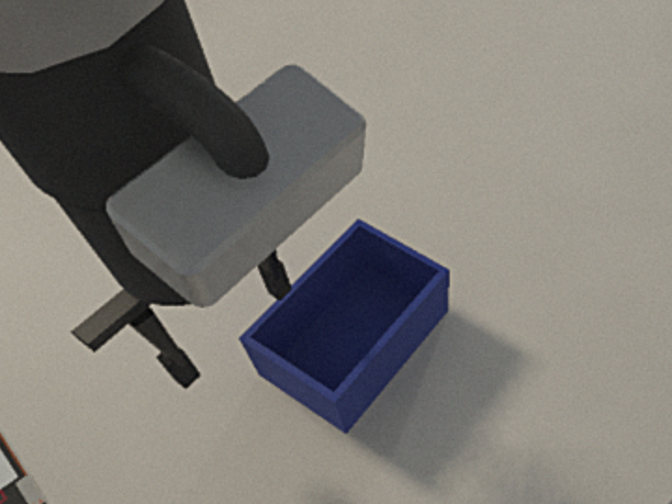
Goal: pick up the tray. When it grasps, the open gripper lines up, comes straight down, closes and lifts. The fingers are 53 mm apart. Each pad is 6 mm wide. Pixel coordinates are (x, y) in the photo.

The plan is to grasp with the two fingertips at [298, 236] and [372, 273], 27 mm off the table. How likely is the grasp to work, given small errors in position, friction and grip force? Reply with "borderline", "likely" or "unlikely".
likely
